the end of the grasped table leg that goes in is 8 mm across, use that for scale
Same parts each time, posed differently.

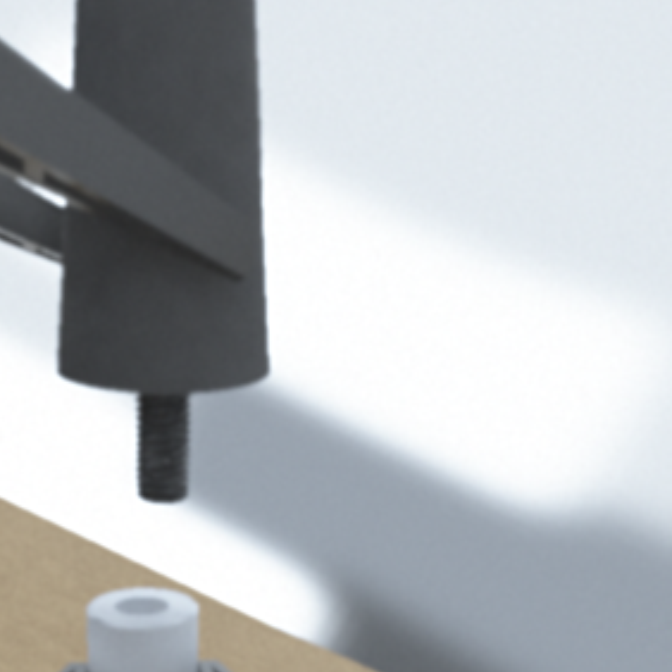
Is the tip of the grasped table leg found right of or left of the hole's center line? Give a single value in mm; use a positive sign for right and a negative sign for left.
3.3
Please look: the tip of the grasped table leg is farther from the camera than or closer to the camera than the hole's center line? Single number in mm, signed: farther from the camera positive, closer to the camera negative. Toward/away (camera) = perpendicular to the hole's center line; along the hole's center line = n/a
-2.8

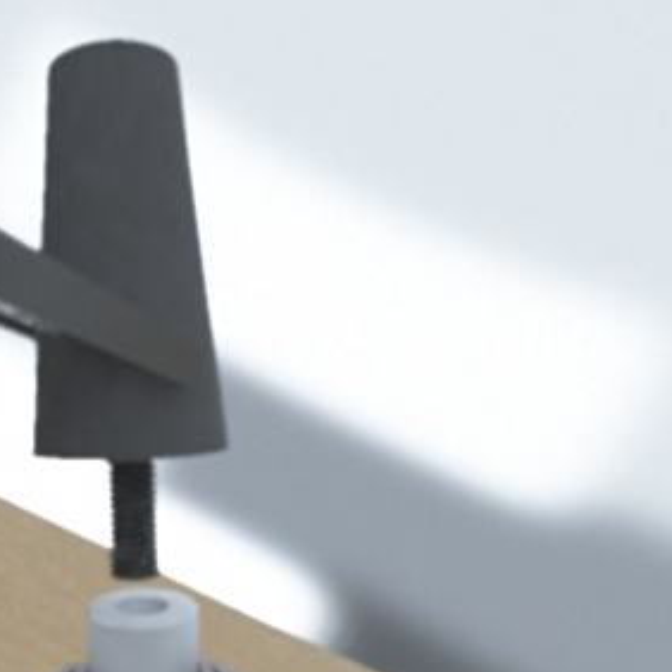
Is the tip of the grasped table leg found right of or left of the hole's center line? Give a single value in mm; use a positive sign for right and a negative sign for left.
-0.9
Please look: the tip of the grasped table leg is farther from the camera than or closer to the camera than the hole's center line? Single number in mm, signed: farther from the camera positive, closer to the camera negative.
-1.9

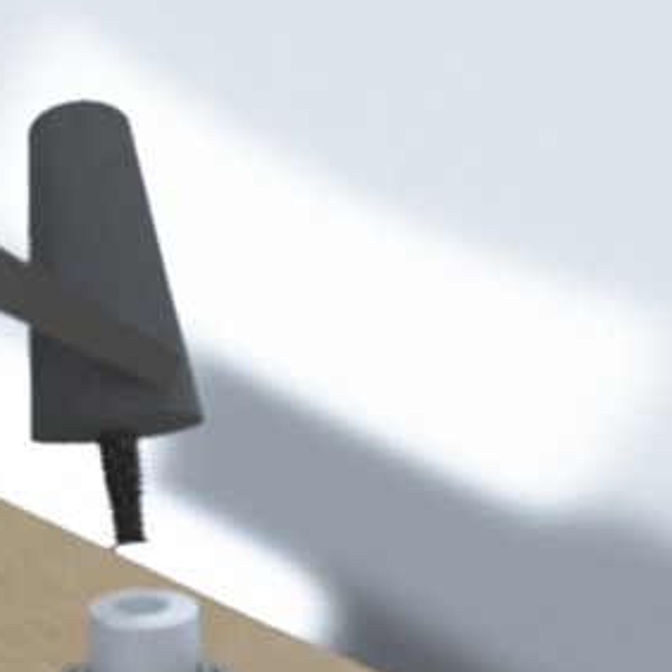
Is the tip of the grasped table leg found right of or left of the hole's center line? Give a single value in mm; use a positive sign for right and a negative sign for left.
-1.6
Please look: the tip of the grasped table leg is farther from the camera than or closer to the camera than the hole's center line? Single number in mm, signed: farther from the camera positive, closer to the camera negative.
5.3

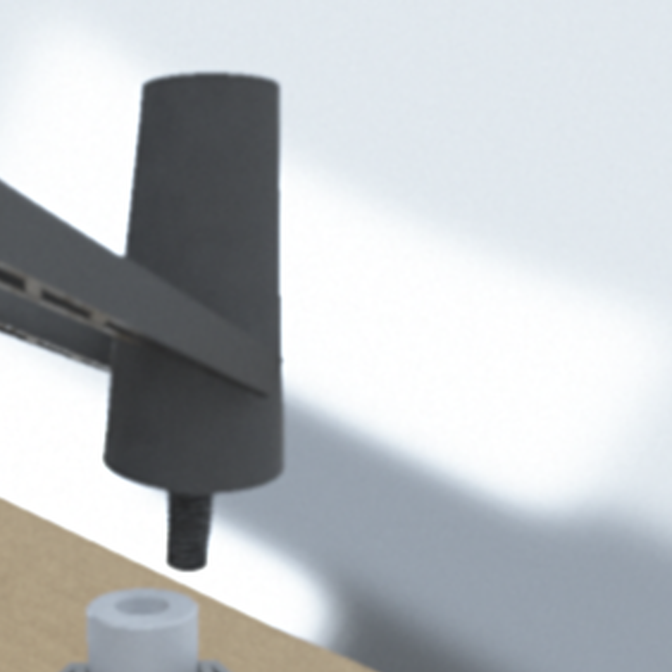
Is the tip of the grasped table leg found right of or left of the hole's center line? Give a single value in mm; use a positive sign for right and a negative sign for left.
7.3
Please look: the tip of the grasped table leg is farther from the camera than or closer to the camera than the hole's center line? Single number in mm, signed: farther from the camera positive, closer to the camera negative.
10.1

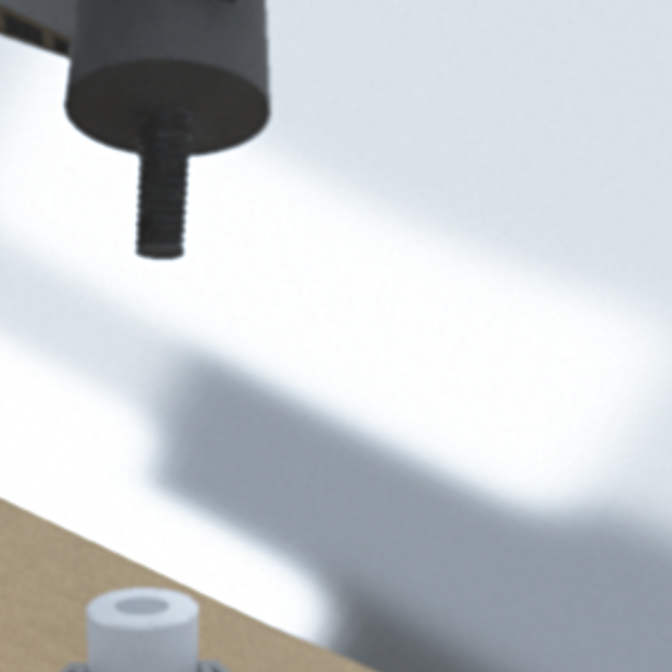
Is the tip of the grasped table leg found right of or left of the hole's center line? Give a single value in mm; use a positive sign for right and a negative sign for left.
3.5
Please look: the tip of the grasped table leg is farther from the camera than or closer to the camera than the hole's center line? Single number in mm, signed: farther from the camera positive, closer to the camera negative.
0.3

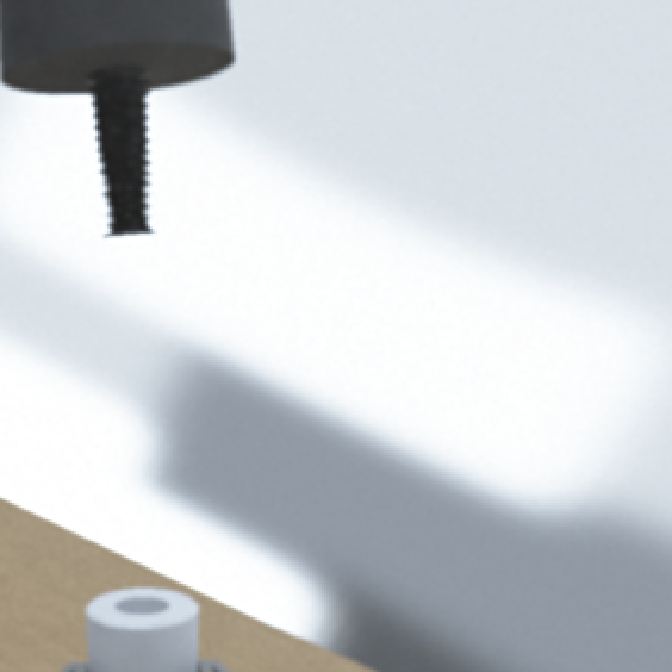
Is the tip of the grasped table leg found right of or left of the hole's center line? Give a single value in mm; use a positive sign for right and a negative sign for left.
-0.6
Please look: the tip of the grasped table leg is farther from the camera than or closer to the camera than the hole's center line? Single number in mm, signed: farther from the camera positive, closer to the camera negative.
-4.9
